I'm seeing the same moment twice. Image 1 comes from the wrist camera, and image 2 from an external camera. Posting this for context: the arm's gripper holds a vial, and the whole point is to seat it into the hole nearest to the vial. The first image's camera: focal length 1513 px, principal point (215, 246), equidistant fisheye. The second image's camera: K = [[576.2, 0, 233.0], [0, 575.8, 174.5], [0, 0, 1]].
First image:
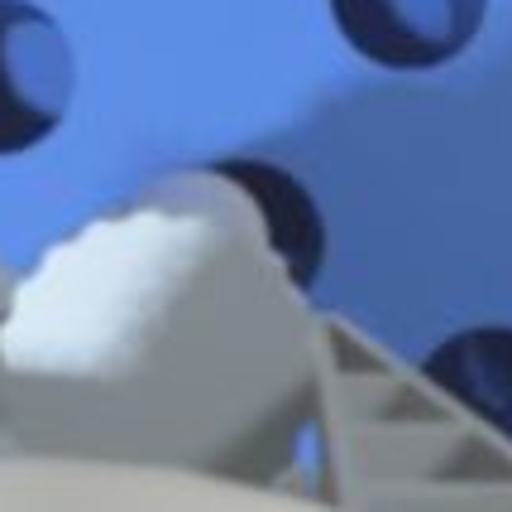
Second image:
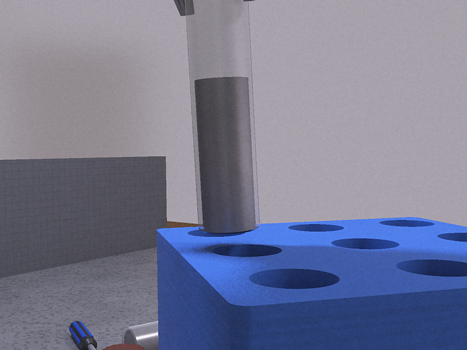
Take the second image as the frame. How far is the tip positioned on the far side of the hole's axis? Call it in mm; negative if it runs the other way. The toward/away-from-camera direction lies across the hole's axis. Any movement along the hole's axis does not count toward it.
+6.0
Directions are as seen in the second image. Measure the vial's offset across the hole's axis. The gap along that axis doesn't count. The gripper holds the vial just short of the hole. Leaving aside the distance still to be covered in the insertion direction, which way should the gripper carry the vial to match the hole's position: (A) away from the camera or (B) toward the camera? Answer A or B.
B
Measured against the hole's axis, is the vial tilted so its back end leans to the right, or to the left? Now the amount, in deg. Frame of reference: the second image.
Left, 2 deg
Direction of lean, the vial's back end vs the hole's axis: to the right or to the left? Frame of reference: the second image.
Left
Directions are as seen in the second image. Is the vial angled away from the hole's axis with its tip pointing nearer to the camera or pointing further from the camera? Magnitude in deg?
Further, 3 deg
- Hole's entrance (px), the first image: (244, 241)
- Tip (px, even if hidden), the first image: (192, 245)
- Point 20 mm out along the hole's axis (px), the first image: (244, 246)
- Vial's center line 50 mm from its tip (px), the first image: (182, 283)
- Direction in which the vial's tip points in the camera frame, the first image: [0.02, -0.11, 0.99]
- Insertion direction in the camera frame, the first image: [0.02, -0.05, 1.00]
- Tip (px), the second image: (229, 228)
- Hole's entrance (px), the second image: (246, 250)
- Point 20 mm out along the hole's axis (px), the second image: (246, 205)
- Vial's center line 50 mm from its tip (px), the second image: (223, 118)
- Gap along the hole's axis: 8.8 mm
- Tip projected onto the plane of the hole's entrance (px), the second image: (229, 248)
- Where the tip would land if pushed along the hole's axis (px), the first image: (193, 243)
